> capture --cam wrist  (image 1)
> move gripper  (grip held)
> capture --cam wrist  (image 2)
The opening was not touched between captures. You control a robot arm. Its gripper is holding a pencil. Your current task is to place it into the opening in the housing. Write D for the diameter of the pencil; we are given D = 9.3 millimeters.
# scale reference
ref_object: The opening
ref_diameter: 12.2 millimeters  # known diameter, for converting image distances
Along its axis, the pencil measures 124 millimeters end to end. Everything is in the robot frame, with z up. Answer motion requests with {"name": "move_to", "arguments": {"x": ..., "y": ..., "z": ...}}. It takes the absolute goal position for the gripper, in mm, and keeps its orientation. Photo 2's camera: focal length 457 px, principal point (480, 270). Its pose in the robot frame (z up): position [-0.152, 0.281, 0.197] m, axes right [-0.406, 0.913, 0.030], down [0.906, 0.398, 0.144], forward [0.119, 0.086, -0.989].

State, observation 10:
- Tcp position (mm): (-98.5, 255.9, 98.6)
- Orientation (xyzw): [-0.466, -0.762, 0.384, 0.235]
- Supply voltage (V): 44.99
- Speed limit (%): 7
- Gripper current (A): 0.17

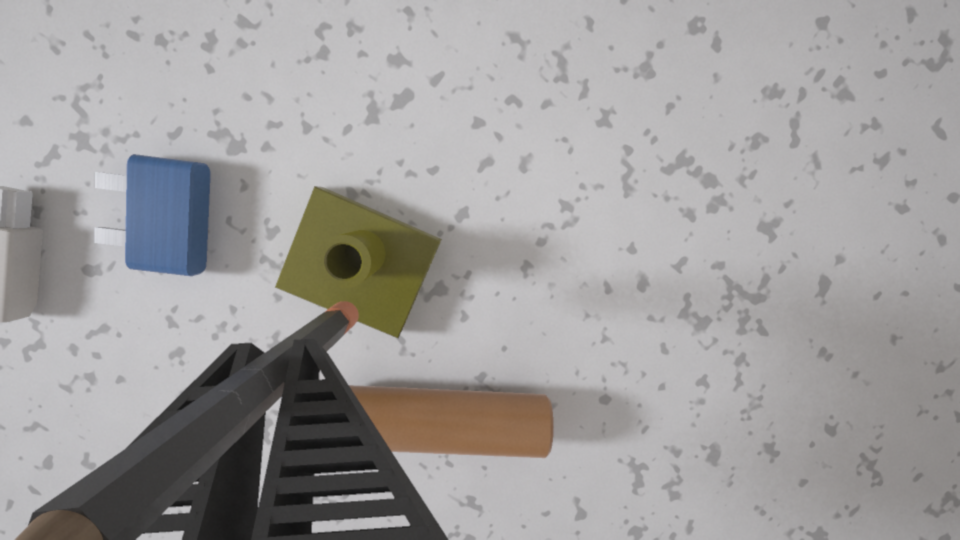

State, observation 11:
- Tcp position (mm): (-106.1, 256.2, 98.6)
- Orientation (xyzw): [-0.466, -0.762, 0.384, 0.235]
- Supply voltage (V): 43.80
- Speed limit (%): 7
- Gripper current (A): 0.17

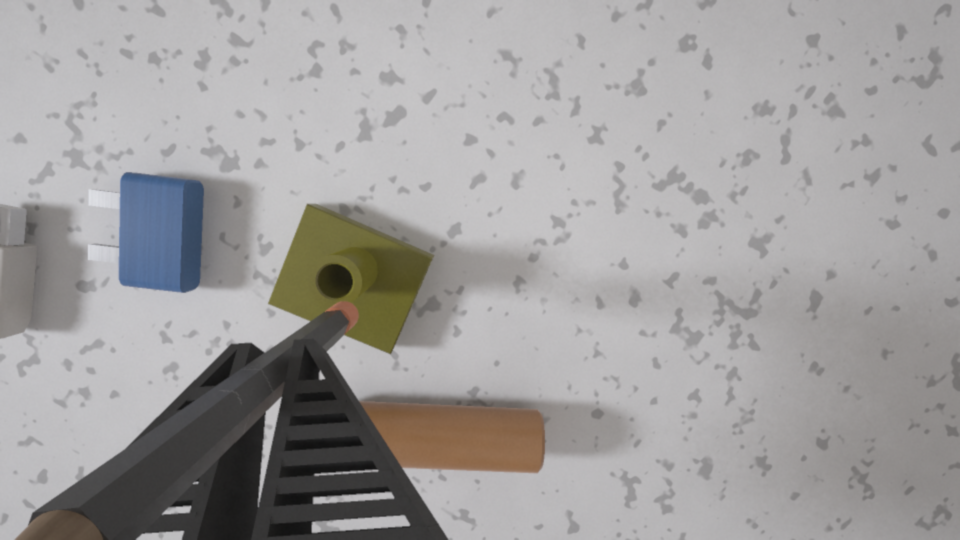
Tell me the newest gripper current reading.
0.17 A

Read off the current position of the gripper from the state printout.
(-106.1, 256.2, 98.6)

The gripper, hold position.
{"name": "move_to", "arguments": {"x": -106.1, "y": 256.2, "z": 98.6}}

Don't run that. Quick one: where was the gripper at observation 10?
(-98.5, 255.9, 98.6)
